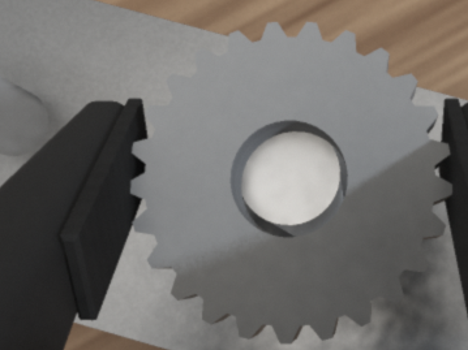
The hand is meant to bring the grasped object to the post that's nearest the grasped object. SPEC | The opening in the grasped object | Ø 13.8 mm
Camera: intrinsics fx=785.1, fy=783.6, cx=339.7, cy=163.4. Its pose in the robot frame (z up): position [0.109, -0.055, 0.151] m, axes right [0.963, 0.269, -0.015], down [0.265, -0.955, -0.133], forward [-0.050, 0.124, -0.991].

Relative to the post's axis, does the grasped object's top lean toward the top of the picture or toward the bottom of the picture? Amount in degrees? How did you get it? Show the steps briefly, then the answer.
Bottom at (295, 185)
10 mm back along its center line: (286, 175)
If it were straight, that would be at (289, 175)
The difference has a component of 0.0 px toward the bottom of the picture
At about 8.72 px/mm, that's 0.0 / 8.72 = 0.0 mm
Its top leans asin(0.0 / 10) = 0° that way
Answer: 0 degrees

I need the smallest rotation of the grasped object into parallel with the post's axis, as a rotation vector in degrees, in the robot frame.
[0, 2, 0]

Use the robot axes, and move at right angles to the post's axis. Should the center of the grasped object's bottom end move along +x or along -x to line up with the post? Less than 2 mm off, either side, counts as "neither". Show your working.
Move right ≈ -0.9 mm, along [0.96, 0.27, 0.00]
Move toward the bottom of the picture ≈ -1.6 mm, along [0.27, -0.96, 0.00]
x: -0.9 × 0.96 + -1.6 × 0.27 = -1.3 mm
Answer: neither

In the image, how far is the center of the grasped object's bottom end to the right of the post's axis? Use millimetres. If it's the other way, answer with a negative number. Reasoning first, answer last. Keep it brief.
Bottom at (295, 185), post at (288, 173)
Gap along the axis ≈ 0.7 mm
Pushed straight on, it lands at (295, 185)
Its miss has a component of 7.1 px right
Scale that way ≈ 7.85 px/mm
Offset = 7.1 / 7.85 = 0.9 mm
Answer: 0.9

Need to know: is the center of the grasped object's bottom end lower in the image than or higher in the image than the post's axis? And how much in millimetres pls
1.6 mm lower

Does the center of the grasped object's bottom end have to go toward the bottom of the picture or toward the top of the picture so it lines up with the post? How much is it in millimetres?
1.6 mm up

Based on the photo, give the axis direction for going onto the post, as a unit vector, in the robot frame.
[0.00, 0.00, -1.00]

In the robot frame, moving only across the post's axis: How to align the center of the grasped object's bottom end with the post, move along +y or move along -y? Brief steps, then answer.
Move right ≈ -0.9 mm, along [0.96, 0.27, 0.00]
Move toward the bottom of the picture ≈ -1.6 mm, along [0.27, -0.96, 0.00]
y: -0.9 × 0.27 + -1.6 × -0.96 = 1.3 mm
Answer: +y

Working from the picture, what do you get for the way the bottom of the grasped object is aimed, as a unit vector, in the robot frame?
[0.03, 0.01, -1.00]
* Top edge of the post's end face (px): (289, 123)
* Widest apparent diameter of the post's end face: 102 px
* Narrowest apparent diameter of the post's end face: 100 px
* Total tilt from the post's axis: 2 degrees
